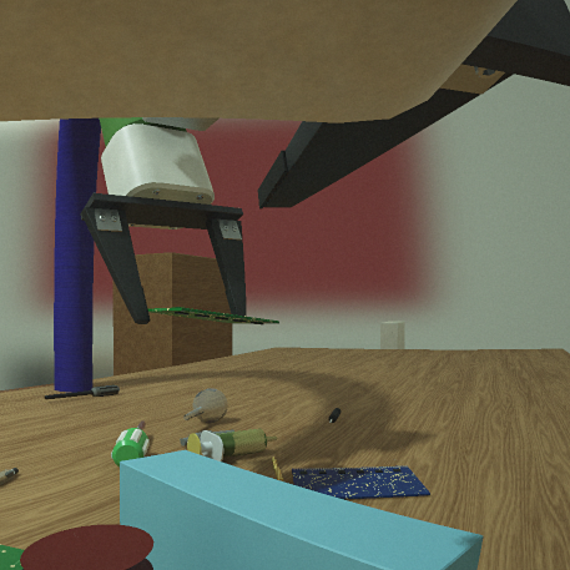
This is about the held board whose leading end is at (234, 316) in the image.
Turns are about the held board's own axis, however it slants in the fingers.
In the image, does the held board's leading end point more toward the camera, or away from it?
toward
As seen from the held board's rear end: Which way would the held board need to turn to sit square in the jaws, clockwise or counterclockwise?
clockwise
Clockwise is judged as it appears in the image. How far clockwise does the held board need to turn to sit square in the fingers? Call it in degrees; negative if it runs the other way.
-7
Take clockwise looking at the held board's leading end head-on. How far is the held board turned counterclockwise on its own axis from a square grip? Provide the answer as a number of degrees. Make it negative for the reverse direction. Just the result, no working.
-7
